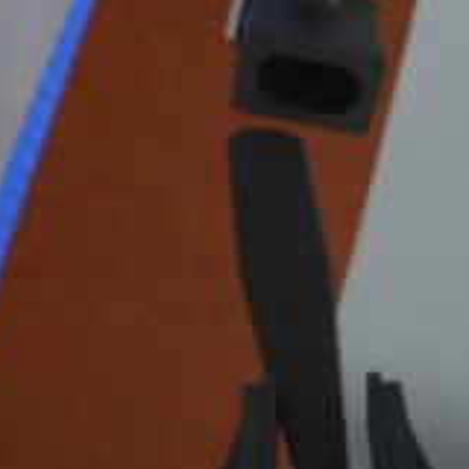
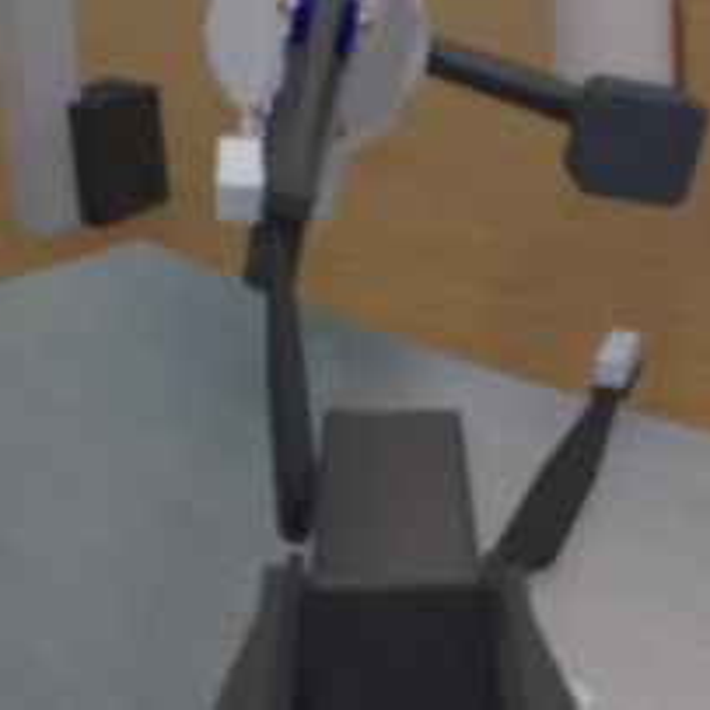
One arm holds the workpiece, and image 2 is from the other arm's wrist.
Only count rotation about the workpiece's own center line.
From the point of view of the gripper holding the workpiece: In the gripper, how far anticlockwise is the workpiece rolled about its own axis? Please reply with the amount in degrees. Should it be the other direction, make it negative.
-9

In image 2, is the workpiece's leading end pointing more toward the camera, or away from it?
toward

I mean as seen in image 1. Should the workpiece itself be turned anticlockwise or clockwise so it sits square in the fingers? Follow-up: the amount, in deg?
anticlockwise, 9°
